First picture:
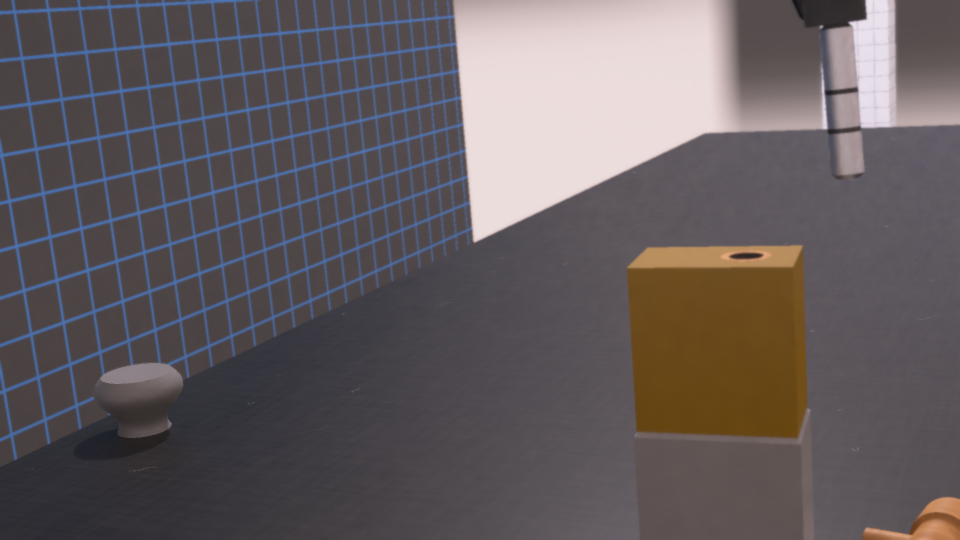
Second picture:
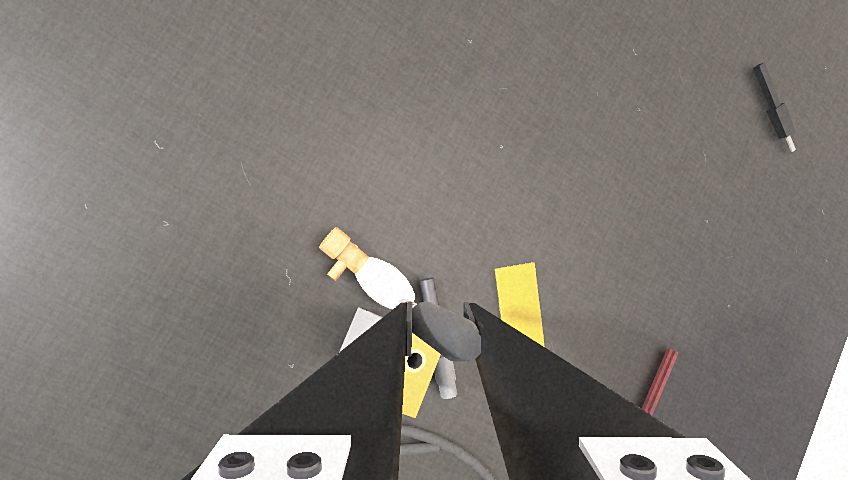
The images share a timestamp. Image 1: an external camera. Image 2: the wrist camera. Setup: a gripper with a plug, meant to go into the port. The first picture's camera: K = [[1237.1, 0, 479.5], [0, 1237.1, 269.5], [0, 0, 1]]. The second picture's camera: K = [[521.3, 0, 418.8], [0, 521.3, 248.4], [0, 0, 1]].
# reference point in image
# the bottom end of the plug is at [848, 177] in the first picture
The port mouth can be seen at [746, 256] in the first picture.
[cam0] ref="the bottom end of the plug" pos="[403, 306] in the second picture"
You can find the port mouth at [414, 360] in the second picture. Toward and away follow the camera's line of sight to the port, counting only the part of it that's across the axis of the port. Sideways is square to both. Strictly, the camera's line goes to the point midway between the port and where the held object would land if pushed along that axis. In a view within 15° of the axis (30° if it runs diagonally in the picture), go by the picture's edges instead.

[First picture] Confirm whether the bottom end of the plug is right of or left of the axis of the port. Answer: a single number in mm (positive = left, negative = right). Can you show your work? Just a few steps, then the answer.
Tip at [848, 177], port at [746, 256]
Gap along the axis ≈ 11.8 mm
Pushed straight in, it lands at [849, 236]
Its miss has a component of 103.7 px right
Scale that way ≈ 5.31 px/mm
Offset = 103.7 / 5.31 = 19.5 mm
Answer: -19.5
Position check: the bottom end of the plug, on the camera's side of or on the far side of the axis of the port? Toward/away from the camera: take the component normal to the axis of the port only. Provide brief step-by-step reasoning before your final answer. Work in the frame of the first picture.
The first picture: tip at [848, 177], port at [746, 256]
The second picture: tip at [403, 306], port at [414, 360]
Let g be the gap along the axis, d the offset away from the first picture's camera, and s the offset to the right in the first picture
s ≈ 19.5 mm
In the first picture it looks 14.6 mm out along the axis: 0.98 g + 0.21 d - 0.01 s = 14.6
In the second picture it looks -14.0 mm out along the axis: 0.38 g - 0.89 d - 0.25 s = -14.0
Solving: g = 11.8 mm, d = 15.3 mm
Answer: Far side
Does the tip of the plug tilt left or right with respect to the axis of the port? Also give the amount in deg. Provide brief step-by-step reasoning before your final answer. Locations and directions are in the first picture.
Tip at [848, 177]
30 mm back along its center line: [835, 23]
If it were straight, that would be at [844, 22]
The difference has a component of 9.1 px left
At about 5.43 px/mm, that's 9.1 / 5.43 = 1.7 mm
Its tail end leans asin(1.7 / 30) = 3° that way, so its tip points right
Answer: Right, 3°
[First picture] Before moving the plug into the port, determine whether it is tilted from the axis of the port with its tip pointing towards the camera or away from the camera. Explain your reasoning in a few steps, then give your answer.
If it were straight, the plug would be seen about 81° from end-on
It's seen about 84° from end-on
Its tail end leans 84 - 81 = 3° away from the camera, so its tip points towards the camera
Answer: Towards
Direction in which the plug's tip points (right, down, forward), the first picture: [0.12, 0.98, 0.14]
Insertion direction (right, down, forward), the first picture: [0.08, 0.97, 0.21]
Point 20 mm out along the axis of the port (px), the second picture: [432, 371]
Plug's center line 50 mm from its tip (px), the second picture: [445, 331]
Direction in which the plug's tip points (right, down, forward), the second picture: [-0.27, -0.03, 0.96]
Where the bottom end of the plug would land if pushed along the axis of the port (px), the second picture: [394, 303]
